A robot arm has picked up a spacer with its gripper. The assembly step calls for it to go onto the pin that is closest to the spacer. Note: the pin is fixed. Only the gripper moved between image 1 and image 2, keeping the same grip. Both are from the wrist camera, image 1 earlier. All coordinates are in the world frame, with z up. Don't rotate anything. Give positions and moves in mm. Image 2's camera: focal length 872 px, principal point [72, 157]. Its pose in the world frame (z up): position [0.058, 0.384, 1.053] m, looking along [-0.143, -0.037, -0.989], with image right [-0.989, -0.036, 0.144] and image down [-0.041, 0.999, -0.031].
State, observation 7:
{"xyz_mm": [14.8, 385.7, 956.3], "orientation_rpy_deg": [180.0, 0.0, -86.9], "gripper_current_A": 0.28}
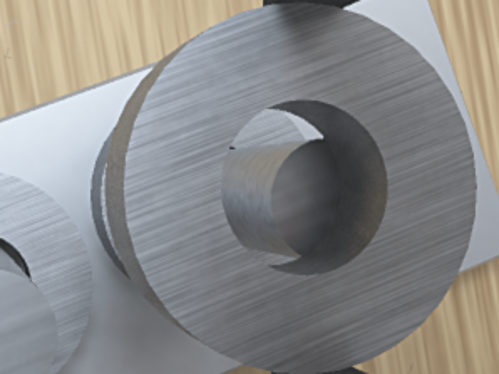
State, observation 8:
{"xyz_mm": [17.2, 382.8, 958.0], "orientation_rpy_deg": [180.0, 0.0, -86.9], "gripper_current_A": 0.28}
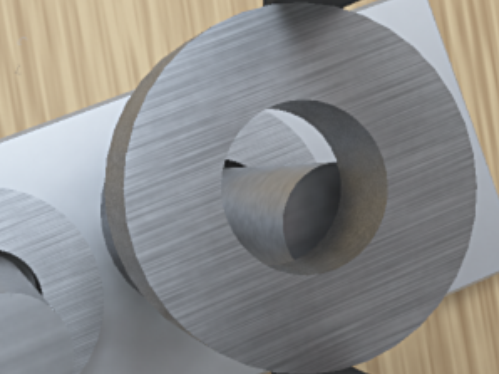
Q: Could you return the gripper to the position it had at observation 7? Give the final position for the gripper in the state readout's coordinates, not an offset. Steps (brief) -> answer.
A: Now at [17.2, 382.8, 958.0]
Move by [-2.4, 2.9, -1.7]
x: 17.2 - 2.4 = 14.8
y: 382.8 + 2.9 = 385.7
z: 958.0 - 1.7 = 956.3
Final answer: [14.8, 385.7, 956.3]
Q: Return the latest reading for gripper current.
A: 0.28 A
